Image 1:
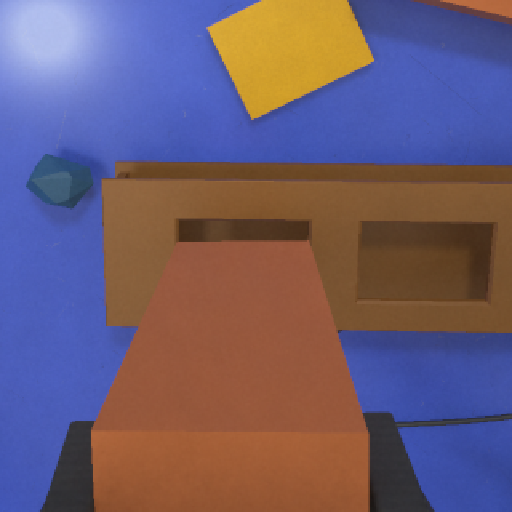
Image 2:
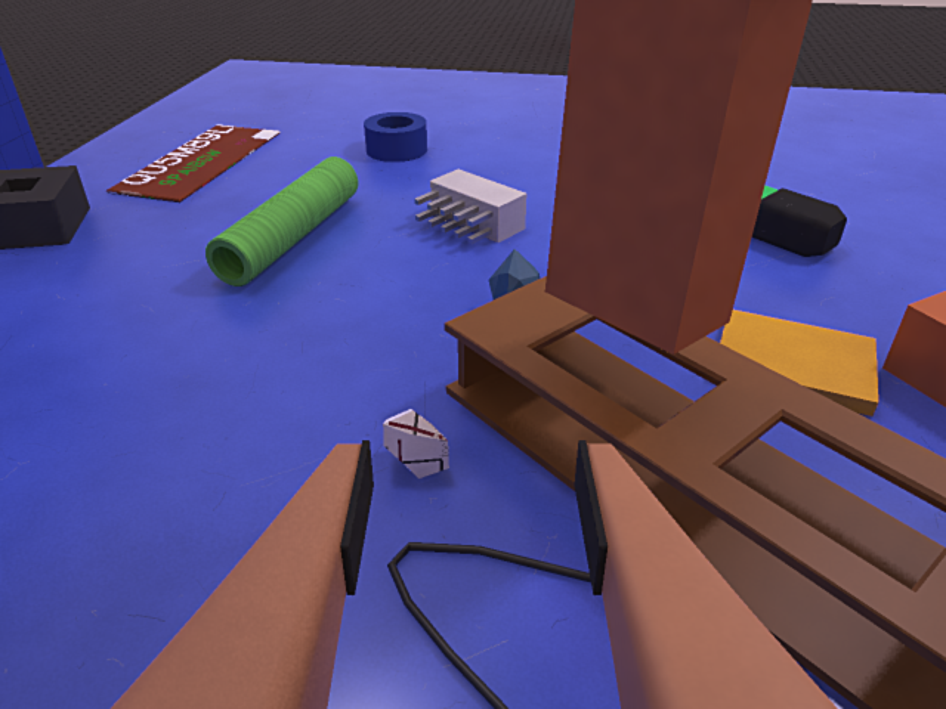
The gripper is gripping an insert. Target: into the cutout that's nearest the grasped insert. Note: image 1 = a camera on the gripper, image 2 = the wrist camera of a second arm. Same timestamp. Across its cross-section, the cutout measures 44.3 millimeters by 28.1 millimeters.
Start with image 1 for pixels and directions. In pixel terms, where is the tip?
[243, 279]
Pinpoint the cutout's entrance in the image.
[243, 261]
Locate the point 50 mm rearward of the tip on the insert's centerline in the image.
[239, 352]
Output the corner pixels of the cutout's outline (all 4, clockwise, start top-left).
[178, 221], [309, 222], [306, 300], [178, 298]
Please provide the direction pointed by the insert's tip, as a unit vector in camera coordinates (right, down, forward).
[0.05, -0.09, 0.99]
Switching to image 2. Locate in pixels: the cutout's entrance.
[623, 362]
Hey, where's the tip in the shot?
[634, 306]
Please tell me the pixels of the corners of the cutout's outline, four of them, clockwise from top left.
[531, 346], [597, 311], [722, 379], [656, 425]
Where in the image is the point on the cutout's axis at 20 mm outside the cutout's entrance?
[633, 300]
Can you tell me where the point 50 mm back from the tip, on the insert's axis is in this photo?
[669, 111]
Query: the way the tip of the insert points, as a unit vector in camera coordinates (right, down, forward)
[-0.04, 0.85, 0.52]
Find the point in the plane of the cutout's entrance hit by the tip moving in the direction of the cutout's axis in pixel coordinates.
[626, 360]
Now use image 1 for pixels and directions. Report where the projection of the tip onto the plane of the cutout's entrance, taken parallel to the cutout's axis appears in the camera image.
[243, 258]
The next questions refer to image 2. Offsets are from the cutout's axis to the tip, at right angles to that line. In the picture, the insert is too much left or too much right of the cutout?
Too much right
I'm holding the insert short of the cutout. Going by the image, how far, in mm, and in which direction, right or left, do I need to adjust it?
0.6 mm, left
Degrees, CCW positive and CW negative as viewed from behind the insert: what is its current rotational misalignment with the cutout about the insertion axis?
2°
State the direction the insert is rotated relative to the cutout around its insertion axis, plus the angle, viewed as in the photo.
counterclockwise, 2°
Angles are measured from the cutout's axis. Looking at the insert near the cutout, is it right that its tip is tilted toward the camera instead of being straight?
Yes
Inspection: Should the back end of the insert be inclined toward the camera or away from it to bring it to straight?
The back end should be inclined 5° toward the camera.
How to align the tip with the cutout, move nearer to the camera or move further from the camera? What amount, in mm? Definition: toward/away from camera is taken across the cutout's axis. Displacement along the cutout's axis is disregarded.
nearer, 0.9 mm
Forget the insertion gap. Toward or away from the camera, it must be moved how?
Toward the camera
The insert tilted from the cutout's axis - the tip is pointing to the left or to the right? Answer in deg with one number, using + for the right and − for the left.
-1
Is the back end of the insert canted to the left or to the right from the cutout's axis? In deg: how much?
right, 1°
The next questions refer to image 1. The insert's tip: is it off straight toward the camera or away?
Away, by 5°.
